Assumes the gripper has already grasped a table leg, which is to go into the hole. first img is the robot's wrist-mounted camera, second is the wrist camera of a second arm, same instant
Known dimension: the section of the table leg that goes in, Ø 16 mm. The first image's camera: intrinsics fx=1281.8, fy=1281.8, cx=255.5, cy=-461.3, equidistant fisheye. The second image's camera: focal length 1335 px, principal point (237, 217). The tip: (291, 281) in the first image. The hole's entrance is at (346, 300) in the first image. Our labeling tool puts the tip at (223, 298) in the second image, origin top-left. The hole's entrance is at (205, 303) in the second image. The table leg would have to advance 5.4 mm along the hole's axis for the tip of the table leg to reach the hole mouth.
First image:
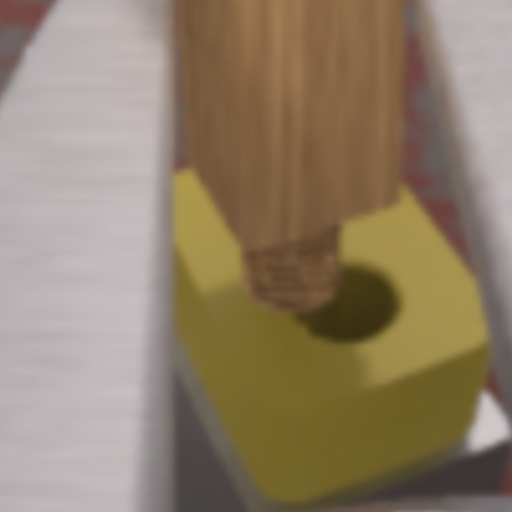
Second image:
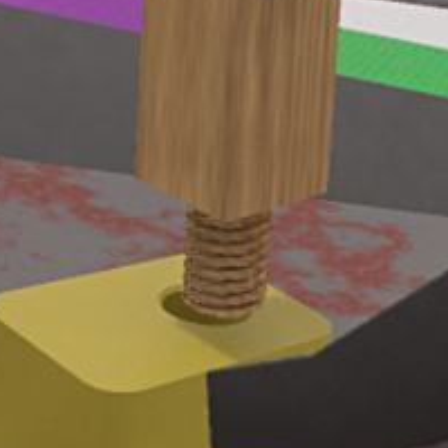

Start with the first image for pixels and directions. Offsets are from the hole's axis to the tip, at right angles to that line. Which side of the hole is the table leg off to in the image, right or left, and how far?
Left, 8.9 mm

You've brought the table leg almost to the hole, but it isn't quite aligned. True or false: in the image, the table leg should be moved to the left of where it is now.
False

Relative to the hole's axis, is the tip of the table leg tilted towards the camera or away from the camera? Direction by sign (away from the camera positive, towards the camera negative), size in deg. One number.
-5

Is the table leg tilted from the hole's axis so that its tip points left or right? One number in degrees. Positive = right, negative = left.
2

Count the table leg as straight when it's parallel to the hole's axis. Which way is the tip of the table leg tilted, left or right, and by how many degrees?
Right, 2 degrees
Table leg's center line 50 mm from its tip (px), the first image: (287, 34)
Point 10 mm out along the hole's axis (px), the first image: (349, 262)
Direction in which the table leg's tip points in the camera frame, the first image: [0.03, 0.97, 0.22]
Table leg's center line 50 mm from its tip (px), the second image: (239, 36)
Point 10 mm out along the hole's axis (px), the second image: (212, 256)
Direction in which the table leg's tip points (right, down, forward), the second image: [-0.06, 0.91, 0.40]
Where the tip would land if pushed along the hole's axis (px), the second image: (220, 324)
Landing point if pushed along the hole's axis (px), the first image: (291, 301)

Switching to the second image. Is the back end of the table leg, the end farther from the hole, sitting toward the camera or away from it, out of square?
Toward the camera

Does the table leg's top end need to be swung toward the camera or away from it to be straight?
The top end needs to be swung away from the camera.

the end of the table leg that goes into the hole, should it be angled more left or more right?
left

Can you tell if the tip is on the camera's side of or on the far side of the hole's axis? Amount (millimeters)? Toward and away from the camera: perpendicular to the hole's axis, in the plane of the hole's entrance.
Camera's side, 8.3 mm
